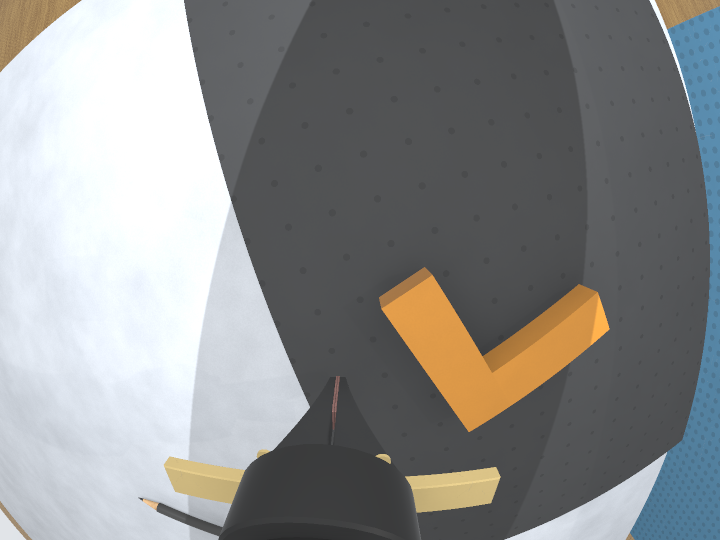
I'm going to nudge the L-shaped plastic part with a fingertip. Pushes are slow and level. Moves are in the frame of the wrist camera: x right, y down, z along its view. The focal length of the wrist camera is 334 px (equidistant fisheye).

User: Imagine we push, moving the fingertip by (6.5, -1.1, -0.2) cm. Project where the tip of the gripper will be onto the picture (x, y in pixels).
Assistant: (464, 361)

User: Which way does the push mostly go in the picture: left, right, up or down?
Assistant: right

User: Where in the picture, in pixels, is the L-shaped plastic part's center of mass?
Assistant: (497, 351)

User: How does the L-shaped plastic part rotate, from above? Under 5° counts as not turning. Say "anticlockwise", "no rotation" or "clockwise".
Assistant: no rotation
